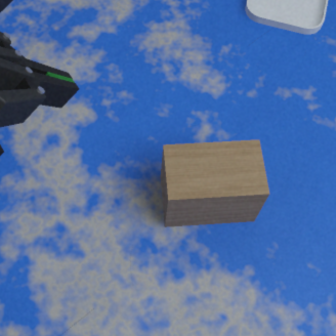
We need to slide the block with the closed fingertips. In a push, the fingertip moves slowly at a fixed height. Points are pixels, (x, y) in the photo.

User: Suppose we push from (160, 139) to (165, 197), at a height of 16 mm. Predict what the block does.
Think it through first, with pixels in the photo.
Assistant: In the photo, it goes mostly down.
The center of mass is at (210, 184). Projected to the push's height, it's at (208, 192).
The push's line passes left of the center of mass.
Pushing down, left of the center of mass, turns it counterclockwise.
Answer: It slides, and turns counterclockwise by about 30° (seen from above).
